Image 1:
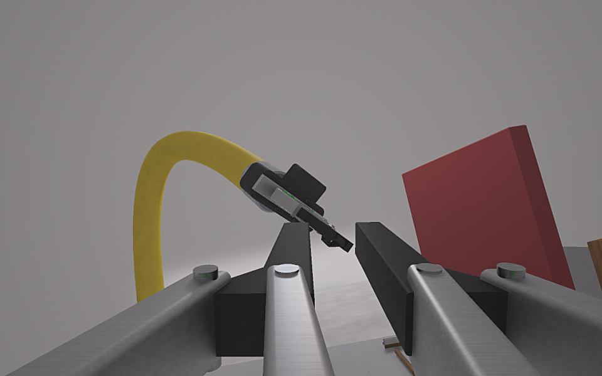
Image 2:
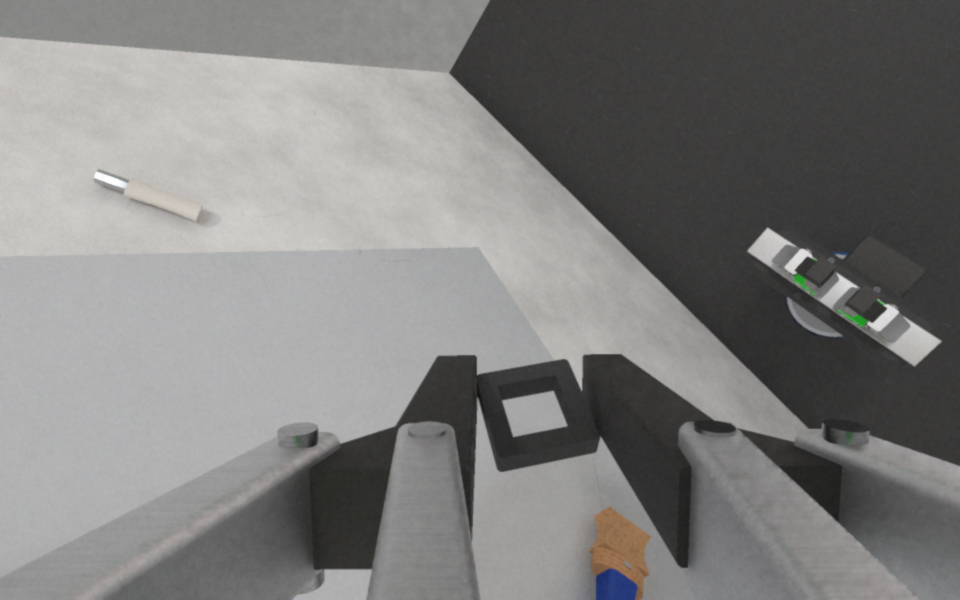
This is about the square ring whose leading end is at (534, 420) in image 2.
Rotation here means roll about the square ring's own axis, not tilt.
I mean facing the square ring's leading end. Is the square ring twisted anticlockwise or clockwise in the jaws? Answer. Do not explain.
clockwise
